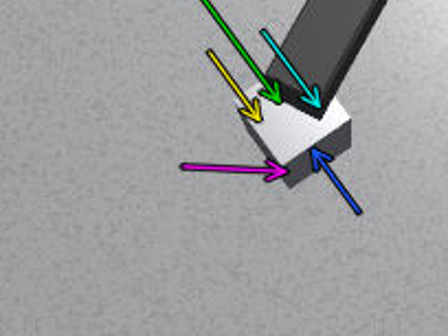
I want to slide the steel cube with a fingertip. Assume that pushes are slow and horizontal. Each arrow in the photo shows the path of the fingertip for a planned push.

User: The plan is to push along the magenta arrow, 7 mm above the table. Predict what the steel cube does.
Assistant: It slides, and turns counterclockwise by about 25° (seen from above).
